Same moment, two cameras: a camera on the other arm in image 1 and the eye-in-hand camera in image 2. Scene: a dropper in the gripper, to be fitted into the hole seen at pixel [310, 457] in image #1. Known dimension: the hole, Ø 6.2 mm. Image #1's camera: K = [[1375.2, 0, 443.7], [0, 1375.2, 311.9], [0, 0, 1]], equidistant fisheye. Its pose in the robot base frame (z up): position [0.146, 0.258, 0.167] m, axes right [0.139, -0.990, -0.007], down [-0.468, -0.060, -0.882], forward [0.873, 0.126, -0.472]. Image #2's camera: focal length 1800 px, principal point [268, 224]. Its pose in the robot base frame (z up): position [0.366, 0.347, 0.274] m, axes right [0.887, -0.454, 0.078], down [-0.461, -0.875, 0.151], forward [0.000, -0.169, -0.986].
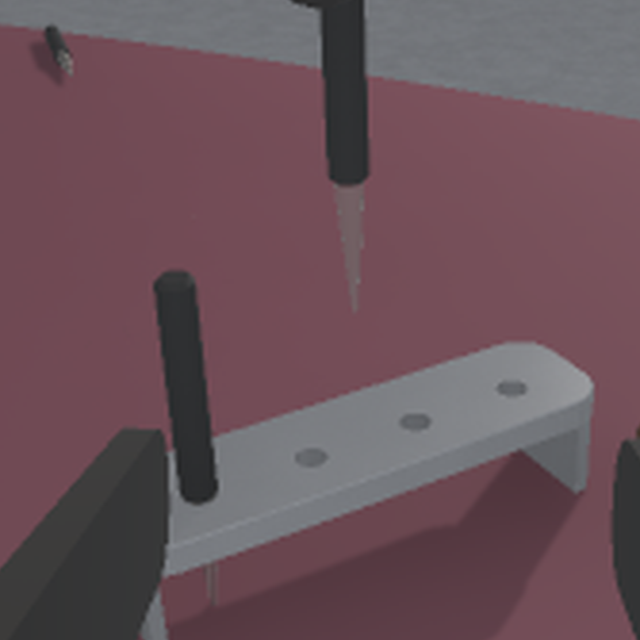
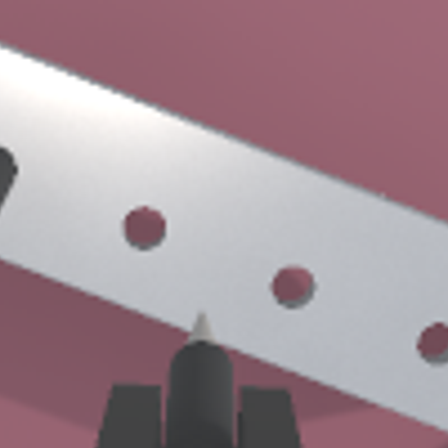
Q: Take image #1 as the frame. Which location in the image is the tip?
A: [354, 310]
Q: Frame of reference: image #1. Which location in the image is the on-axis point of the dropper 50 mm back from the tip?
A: [343, 38]
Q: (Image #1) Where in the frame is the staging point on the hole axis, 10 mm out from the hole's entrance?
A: [307, 411]
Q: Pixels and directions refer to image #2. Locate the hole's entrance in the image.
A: [144, 228]
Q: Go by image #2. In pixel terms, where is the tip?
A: [202, 315]
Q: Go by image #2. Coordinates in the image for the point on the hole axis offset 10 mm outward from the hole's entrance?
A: [145, 240]
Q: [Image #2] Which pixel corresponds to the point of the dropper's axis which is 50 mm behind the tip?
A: [199, 437]
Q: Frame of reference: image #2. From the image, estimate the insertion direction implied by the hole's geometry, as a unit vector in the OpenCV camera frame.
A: [-0.08, -0.15, 0.99]
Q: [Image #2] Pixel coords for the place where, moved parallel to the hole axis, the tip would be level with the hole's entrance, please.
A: [193, 273]
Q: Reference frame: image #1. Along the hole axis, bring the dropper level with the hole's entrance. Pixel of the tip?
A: [361, 451]
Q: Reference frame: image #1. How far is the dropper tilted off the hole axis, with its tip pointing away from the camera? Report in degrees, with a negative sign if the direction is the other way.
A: +3
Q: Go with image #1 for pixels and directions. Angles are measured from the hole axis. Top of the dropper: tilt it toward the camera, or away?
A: Away
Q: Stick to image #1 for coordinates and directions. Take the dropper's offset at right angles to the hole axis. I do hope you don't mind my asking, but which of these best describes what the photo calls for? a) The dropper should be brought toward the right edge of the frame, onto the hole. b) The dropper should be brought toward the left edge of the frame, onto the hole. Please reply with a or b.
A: b
